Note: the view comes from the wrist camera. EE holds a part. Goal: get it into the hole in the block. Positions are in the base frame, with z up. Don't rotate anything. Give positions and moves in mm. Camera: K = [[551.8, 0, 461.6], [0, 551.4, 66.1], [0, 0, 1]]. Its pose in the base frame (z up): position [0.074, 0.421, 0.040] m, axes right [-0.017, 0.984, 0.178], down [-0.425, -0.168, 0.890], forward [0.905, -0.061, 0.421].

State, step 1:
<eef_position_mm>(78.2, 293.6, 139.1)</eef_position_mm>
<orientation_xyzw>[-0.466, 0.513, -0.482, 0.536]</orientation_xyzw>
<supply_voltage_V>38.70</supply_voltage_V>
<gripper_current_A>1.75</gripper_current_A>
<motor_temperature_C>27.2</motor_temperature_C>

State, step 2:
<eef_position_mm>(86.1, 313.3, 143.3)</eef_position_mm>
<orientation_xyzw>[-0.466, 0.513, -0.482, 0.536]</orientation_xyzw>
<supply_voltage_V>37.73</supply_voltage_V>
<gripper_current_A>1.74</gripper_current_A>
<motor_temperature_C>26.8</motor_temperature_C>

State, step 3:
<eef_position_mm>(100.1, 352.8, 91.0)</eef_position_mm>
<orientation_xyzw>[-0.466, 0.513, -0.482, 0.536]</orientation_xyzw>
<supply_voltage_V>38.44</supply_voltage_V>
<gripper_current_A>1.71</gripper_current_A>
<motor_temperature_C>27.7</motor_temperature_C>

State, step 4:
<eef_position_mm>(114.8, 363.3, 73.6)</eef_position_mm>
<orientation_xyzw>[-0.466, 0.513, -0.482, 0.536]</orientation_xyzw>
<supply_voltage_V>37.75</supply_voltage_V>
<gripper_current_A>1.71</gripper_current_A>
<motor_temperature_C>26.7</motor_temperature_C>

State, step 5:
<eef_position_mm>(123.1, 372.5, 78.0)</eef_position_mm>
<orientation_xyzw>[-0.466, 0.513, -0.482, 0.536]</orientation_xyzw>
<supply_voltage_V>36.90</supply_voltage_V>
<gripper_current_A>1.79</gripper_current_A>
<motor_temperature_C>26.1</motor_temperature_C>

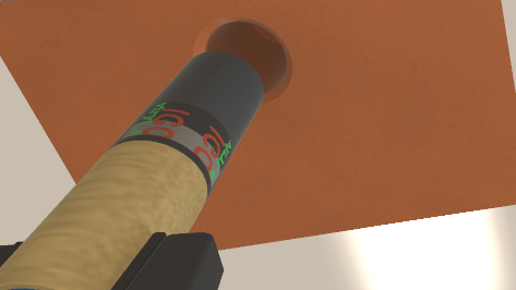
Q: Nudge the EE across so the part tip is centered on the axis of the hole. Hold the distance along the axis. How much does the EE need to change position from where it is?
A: (0.0, -0.2, 0.2)
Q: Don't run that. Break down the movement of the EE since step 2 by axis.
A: (37.0, 59.2, -65.3)
